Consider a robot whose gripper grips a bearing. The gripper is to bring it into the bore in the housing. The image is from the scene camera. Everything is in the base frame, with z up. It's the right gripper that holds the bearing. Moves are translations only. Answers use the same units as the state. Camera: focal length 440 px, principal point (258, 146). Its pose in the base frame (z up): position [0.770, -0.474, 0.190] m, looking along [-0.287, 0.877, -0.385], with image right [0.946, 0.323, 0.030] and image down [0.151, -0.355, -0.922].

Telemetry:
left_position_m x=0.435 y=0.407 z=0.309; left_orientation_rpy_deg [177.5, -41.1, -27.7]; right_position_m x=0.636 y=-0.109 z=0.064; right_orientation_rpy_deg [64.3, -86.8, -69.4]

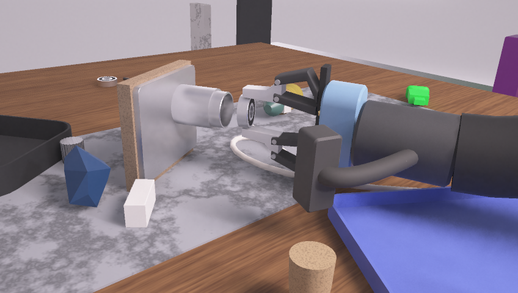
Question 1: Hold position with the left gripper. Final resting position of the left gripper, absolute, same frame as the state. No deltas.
x=0.435 y=0.407 z=0.309
